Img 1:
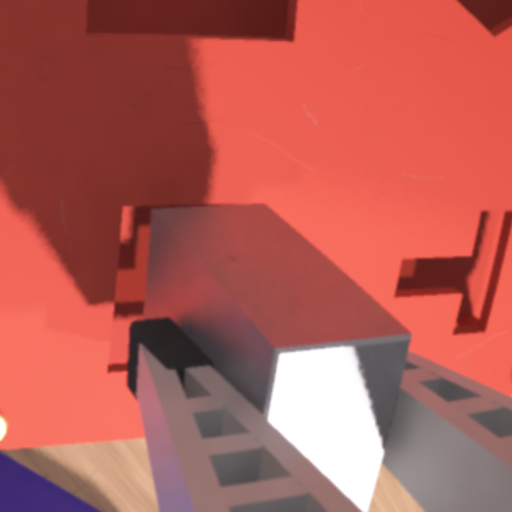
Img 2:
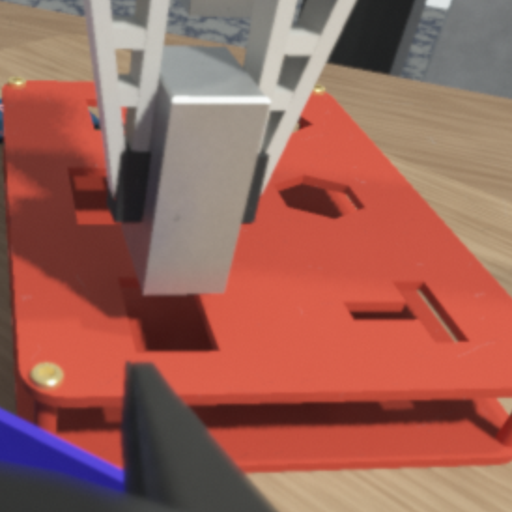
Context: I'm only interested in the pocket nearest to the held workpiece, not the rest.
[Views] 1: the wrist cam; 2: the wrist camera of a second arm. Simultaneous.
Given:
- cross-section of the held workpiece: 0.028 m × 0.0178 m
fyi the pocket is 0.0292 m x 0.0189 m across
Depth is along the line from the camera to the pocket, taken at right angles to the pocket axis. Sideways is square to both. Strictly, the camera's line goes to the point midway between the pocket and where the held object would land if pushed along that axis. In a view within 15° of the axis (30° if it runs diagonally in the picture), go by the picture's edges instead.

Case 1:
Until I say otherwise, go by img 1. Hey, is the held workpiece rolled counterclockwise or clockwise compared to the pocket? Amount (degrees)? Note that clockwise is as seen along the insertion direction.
counterclockwise, 1.7°
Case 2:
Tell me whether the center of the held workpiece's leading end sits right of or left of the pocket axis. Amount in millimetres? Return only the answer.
right, 3.2 mm
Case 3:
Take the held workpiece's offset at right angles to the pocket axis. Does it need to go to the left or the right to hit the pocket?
left
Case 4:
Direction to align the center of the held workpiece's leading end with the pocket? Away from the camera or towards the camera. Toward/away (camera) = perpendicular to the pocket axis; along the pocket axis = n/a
away
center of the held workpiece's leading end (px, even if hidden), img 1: (199, 293)
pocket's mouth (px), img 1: (170, 290)
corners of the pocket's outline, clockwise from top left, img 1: (123, 206), (235, 203), (211, 365), (106, 373)
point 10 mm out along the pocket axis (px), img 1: (192, 318)
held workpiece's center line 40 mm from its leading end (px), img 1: (320, 444)
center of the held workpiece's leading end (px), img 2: (169, 260)
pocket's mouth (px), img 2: (166, 312)
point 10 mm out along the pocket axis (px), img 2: (172, 276)
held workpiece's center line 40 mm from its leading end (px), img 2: (201, 77)
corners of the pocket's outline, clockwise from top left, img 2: (117, 277), (192, 277), (220, 351), (136, 352)
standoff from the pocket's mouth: 11.1 mm
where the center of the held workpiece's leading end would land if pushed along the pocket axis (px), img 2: (162, 300)
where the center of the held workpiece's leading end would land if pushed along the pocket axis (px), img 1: (174, 262)
